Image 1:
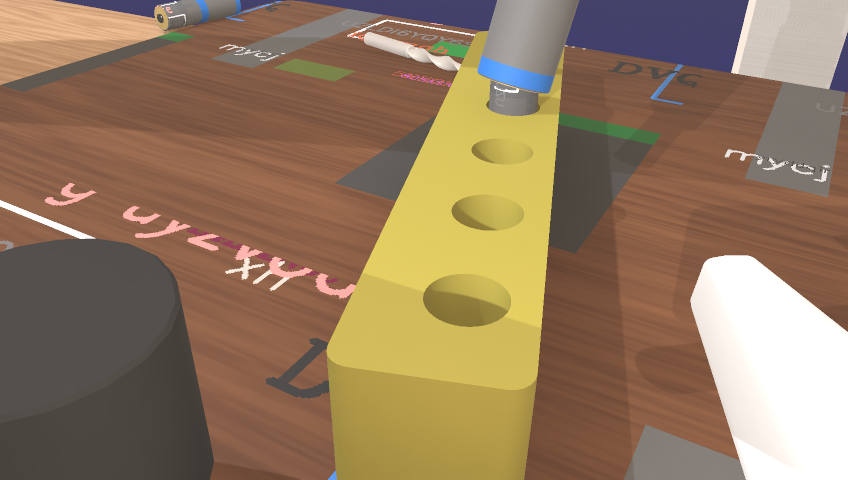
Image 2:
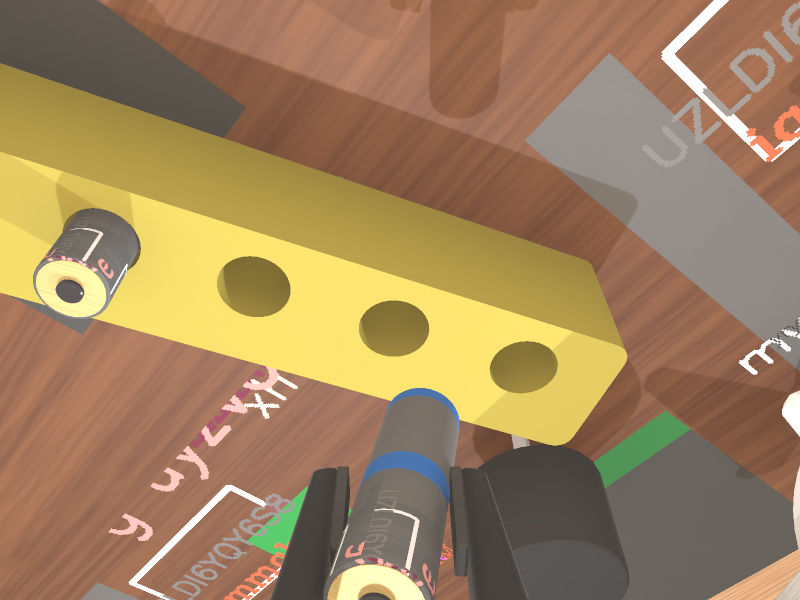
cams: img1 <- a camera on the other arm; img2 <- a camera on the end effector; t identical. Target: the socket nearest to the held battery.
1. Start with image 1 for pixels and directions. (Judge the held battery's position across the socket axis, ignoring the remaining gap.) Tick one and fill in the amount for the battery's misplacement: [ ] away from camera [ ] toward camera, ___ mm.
Toward camera, 5 mm
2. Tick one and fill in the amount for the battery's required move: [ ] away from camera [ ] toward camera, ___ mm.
Away from camera, 5 mm
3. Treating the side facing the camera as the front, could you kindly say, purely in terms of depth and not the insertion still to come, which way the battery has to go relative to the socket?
Toward the back
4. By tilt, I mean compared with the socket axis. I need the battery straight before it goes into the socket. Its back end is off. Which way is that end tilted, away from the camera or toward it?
Away from the camera.
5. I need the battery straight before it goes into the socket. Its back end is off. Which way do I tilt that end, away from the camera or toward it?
Toward the camera.
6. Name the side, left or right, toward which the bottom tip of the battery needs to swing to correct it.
right
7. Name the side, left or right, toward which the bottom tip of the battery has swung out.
left
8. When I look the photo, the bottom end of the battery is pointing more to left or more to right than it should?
left
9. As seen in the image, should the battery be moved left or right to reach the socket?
Left
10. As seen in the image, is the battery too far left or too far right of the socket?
Too far right
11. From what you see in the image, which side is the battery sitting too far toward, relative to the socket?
The right
